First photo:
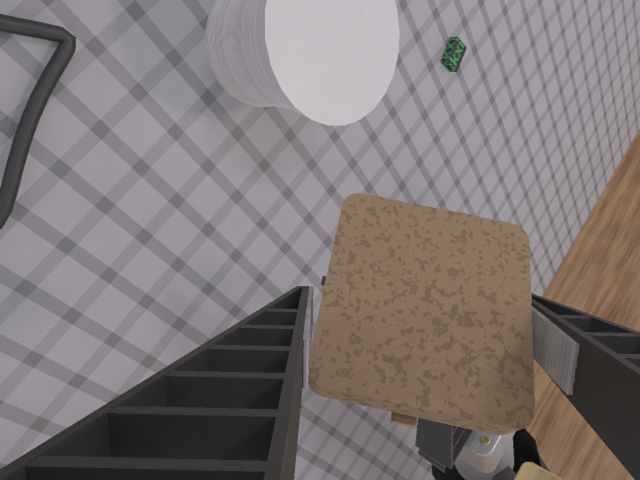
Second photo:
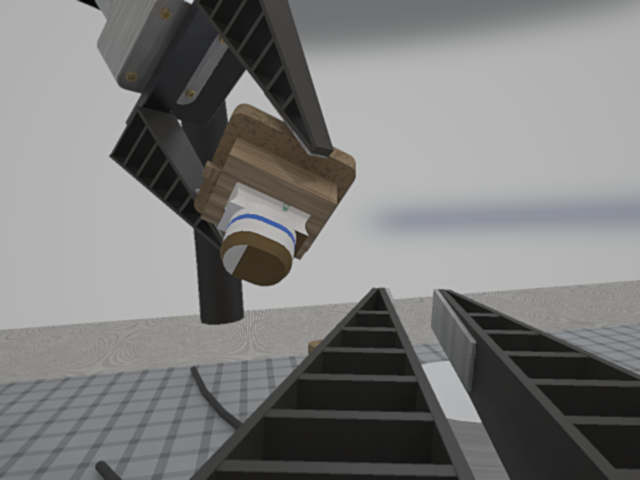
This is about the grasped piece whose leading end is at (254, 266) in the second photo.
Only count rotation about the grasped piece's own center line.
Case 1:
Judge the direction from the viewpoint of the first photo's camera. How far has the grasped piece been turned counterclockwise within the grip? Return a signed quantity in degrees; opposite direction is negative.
-10

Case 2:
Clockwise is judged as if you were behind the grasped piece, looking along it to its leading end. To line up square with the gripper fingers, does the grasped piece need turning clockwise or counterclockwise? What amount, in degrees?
Counterclockwise, 10 degrees
